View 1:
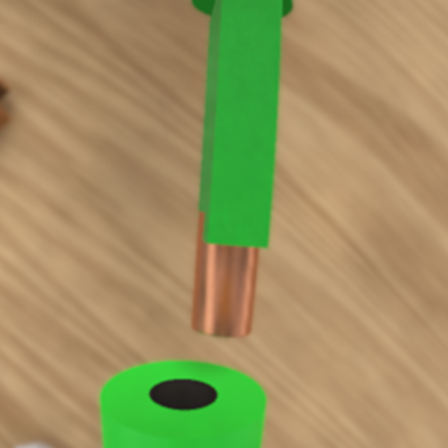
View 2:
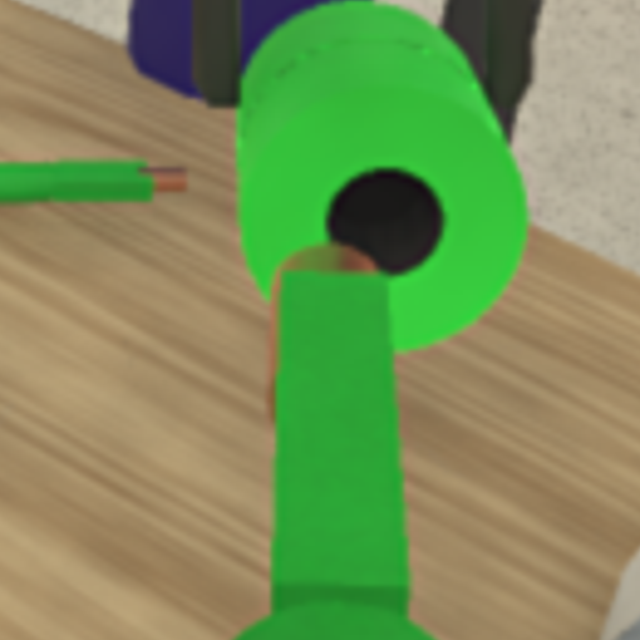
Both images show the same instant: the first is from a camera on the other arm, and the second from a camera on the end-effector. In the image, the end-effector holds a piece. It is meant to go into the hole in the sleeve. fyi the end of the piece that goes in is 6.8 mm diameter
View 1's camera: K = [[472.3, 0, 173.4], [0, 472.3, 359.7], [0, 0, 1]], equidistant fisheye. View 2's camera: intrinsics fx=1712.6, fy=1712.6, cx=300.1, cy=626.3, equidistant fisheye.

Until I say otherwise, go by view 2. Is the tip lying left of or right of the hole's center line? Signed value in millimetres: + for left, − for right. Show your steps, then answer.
Tip at (327, 290), hole at (385, 223)
Gap along the axis ≈ 6.9 mm
Pushed straight in, it lands at (320, 248)
Its miss has a component of 68.3 px left
Scale that way ≈ 15.44 px/mm
Offset = 68.3 / 15.44 = 4.4 mm
So: 4.4

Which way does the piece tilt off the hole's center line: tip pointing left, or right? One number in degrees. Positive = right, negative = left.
4

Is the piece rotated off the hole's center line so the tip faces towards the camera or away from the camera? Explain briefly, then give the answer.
Tip at (327, 290)
30 mm back along its center line: (332, 598)
If it were straight, that would be at (366, 549)
The difference has a component of 44.1 px away from the camera
At about 18.0 px/mm, that's 44.1 / 18.0 = 2.4 mm
Its tail end leans asin(2.4 / 30) = 5° that way, so its tip points towards the camera
So: Towards

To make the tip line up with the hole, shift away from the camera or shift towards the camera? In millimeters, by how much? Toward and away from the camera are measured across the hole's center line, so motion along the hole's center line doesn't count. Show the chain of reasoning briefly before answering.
View 2: tip at (327, 290), hole at (385, 223)
View 1: tip at (221, 330), hole at (183, 393)
Let g be the gap along the axis, d the offset away from view 2's camera, and s the offset to the right in view 2
s ≈ -4.4 mm
In view 2 it looks 3.1 mm out along the axis: 0.37 g + 0.93 d + 0.05 s = 3.1
In view 1 it looks 7.1 mm out along the axis: 0.89 g + 0.44 d - 0.13 s = 7.1
Solving: g = 6.9 mm, d = 0.8 mm
So: Towards, 0.8 mm

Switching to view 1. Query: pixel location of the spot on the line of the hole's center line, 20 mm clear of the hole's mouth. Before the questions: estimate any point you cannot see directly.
(187, 212)

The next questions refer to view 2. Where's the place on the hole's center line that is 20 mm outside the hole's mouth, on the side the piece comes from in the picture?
(418, 356)

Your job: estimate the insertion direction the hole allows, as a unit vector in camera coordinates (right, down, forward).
[-0.05, -0.57, 0.82]

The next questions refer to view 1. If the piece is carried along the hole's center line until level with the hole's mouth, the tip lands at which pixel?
(217, 386)

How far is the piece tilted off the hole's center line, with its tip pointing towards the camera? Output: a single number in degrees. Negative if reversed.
6

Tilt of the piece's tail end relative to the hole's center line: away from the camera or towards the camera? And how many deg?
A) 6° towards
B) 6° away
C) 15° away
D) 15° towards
B

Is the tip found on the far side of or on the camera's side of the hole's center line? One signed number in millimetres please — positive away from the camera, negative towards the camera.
2.2

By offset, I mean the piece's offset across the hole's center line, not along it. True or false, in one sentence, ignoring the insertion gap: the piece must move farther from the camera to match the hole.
False, it must not move farther from the camera.
